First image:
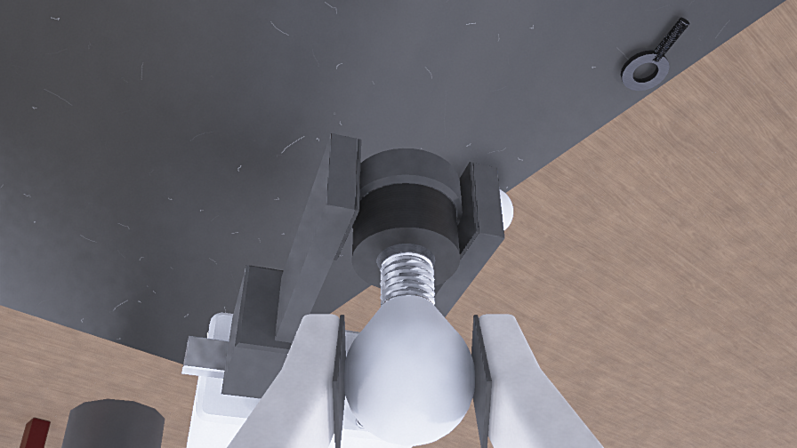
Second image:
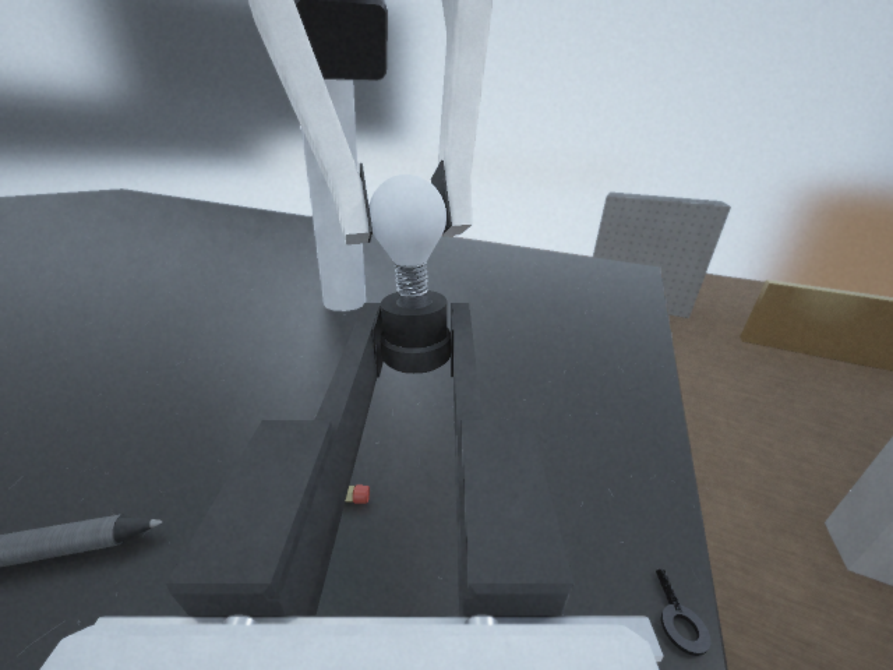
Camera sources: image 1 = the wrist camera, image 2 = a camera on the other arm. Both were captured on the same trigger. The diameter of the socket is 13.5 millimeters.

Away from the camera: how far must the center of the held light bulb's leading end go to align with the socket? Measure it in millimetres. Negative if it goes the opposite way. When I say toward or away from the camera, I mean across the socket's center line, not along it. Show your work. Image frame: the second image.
The second image: leading end at (412, 291), socket at (413, 301)
The first image: leading end at (406, 266), socket at (405, 261)
Let g be the gap along the axis, d the offset away from the second image's camera, and s the offset to the right in the second image
s ≈ -0.3 mm
In the second image it looks 3.8 mm out along the axis: 0.92 g + 0.39 d = 3.8
In the first image it looks 1.1 mm out along the axis: 0.8 g - 0.58 d + 0.13 s = 1.1
Solving: g = 3.1 mm, d = 2.4 mm
Answer: -2.4

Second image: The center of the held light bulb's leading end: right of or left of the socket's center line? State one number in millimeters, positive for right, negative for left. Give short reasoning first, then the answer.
Leading end at (412, 291), socket at (413, 301)
Gap along the axis ≈ 3.1 mm
Pushed straight in, it lands at (412, 299)
Its miss has a component of 0.9 px left
Scale that way ≈ 2.65 px/mm
Offset = 0.9 / 2.65 = 0.3 mm
Answer: -0.3
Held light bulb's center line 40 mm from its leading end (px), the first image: (410, 437)
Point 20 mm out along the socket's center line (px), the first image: (407, 337)
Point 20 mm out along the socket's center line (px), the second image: (411, 248)
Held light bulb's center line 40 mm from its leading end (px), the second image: (405, 176)
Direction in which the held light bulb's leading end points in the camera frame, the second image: [0.02, 0.88, 0.47]
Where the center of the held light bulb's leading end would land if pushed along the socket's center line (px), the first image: (406, 255)

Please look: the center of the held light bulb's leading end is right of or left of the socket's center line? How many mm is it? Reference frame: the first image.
Right, 0.2 mm

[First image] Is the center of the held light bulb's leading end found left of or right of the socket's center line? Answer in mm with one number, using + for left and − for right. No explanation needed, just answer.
-0.2
